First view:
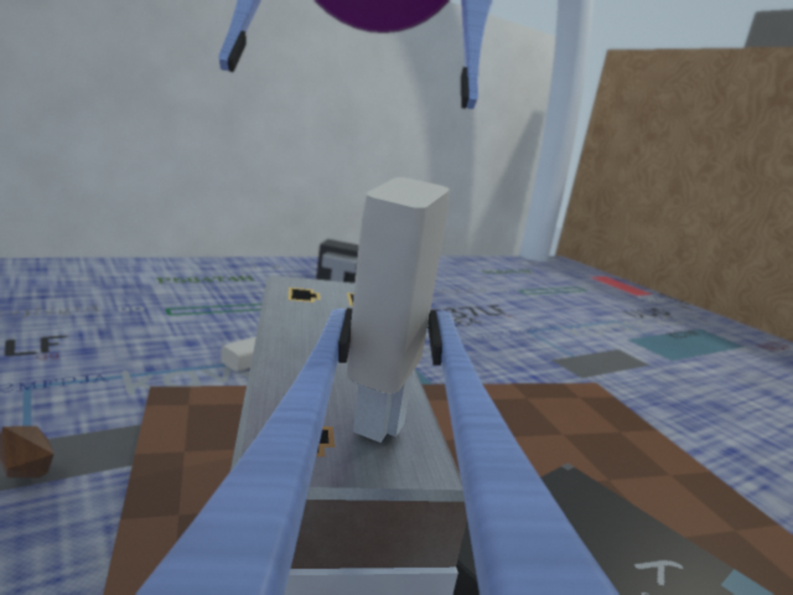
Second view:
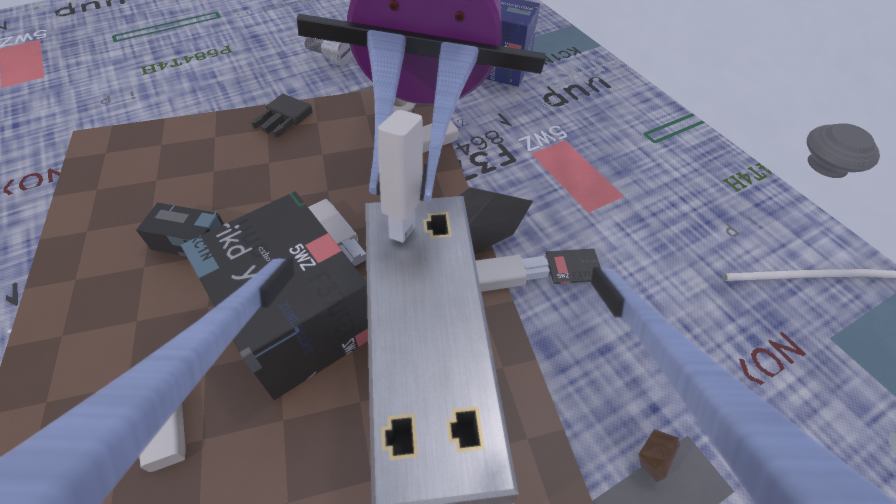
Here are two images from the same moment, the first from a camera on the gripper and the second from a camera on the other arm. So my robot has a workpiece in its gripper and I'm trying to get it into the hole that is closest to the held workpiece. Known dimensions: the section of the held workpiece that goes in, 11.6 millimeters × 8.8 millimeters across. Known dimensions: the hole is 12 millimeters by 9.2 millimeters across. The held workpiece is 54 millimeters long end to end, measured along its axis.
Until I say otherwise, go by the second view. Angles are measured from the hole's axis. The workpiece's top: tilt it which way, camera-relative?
Toward the camera.
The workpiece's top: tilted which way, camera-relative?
Away from the camera.
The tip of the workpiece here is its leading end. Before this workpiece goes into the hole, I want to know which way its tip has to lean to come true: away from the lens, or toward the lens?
Away from the lens
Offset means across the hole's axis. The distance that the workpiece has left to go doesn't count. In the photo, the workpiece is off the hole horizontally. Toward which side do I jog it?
The right side
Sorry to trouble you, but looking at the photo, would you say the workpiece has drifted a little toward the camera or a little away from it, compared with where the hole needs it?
toward
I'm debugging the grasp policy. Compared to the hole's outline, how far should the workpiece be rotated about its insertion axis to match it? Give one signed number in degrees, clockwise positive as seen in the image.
-31°
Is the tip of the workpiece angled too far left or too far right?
Too far left
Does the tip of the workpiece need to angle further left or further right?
Further right
